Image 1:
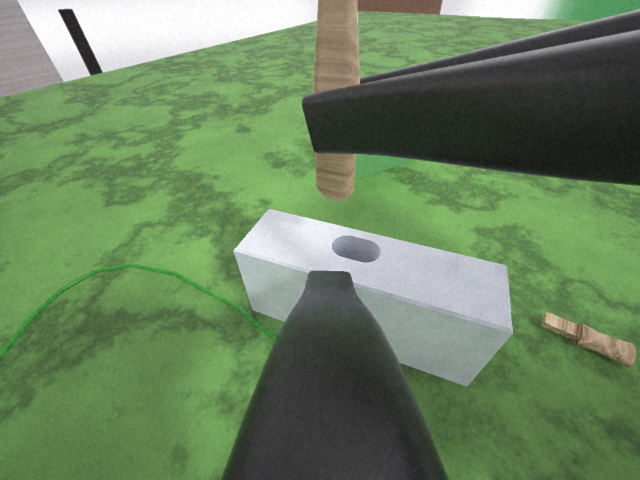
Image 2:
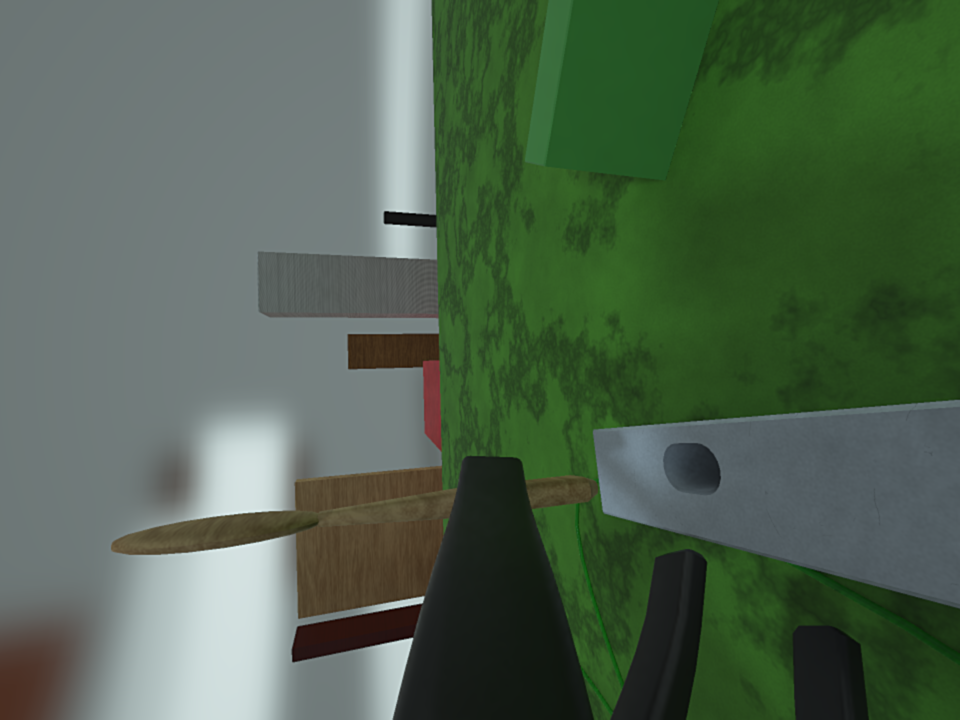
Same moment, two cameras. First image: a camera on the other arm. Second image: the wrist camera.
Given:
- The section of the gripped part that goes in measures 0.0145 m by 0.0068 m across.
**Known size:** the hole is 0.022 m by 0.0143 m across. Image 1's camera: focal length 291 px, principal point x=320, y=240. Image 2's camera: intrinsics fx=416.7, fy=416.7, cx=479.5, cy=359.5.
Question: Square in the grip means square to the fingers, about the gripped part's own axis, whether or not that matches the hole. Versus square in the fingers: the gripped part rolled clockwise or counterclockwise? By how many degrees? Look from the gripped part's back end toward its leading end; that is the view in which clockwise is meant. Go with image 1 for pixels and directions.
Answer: 21° counterclockwise
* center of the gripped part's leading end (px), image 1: x=334, y=196
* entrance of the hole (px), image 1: x=355, y=248
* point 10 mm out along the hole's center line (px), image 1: x=357, y=231
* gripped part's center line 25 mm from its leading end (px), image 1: x=335, y=133
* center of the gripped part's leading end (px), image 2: x=590, y=486
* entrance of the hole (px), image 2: x=689, y=468
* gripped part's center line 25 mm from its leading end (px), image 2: x=509, y=496
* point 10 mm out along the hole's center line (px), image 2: x=660, y=471
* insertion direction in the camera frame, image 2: [0.96, -0.02, 0.28]
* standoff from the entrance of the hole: 27.5 mm
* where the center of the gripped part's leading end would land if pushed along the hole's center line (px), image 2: x=668, y=477
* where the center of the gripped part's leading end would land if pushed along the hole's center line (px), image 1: x=333, y=247
